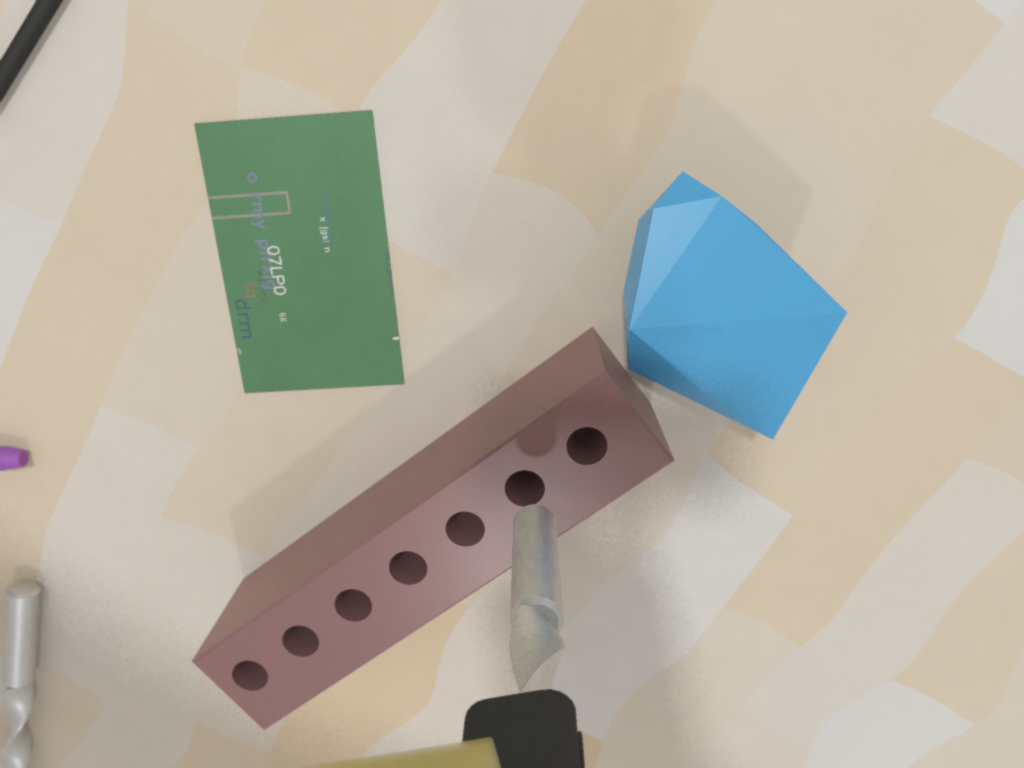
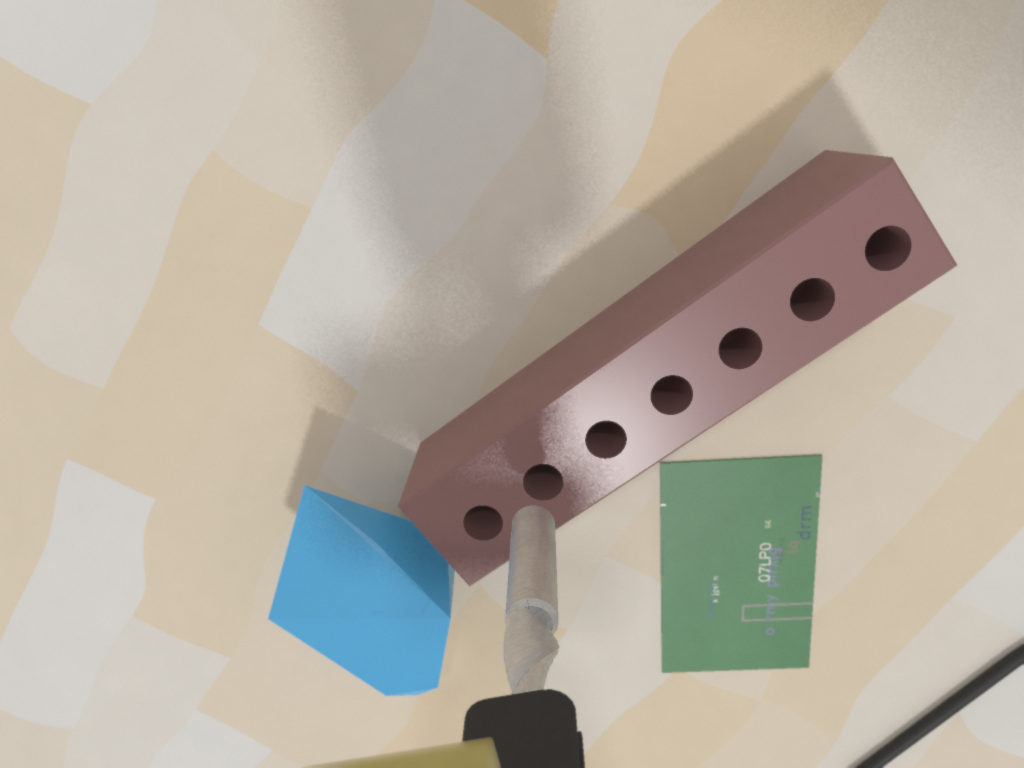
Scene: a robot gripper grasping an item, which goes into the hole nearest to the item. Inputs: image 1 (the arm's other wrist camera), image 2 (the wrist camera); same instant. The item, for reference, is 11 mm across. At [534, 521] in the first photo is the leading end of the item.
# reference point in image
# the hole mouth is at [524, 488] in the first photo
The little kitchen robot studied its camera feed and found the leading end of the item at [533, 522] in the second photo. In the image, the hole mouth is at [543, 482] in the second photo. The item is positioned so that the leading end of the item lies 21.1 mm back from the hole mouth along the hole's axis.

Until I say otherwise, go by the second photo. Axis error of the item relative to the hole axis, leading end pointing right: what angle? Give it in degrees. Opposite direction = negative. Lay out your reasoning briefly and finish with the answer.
Leading end at [533, 522]
50 mm back along its center line: [531, 649]
If it were straight, that would be at [533, 648]
The difference has a component of 2.0 px left
At about 5.17 px/mm, that's 2.0 / 5.17 = 0.4 mm
Its rear end leans asin(0.4 / 50) = 0° that way
Final answer: 0

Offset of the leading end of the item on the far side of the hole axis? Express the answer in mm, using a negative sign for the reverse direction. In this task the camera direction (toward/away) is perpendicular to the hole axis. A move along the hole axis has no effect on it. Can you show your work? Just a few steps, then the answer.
The second photo: leading end at [533, 522], hole at [543, 482]
The first photo: leading end at [534, 521], hole at [524, 488]
Let g be the gap along the axis, d the offset away from the second photo's camera, and s the offset to the right in the second photo
s ≈ -2.7 mm
In the second photo it looks 10.1 mm out along the axis: 0.44 g + 0.9 d + 0.01 s = 10.1
In the first photo it looks 8.3 mm out along the axis: 0.44 g - 0.9 d + 0.03 s = 8.3
Solving: g = 21.0 mm, d = 1.0 mm
Final answer: +1.0

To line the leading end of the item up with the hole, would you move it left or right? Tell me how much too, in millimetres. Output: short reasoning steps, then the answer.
Leading end at [533, 522], hole at [543, 482]
Gap along the axis ≈ 21.1 mm
Pushed straight in, it lands at [533, 485]
Its miss has a component of 9.6 px left
Scale that way ≈ 3.59 px/mm
Offset = 9.6 / 3.59 = 2.7 mm
Final answer: 2.7 mm right

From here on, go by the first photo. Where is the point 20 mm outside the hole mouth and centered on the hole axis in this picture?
[524, 523]

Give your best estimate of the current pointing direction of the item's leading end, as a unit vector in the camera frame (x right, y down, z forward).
[0.02, -0.32, 0.95]

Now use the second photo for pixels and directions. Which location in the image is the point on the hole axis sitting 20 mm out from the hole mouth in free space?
[544, 516]

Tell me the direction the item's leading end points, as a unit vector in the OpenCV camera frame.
[0.04, -0.32, 0.95]

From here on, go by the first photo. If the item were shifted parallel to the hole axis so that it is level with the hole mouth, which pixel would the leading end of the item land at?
[534, 484]
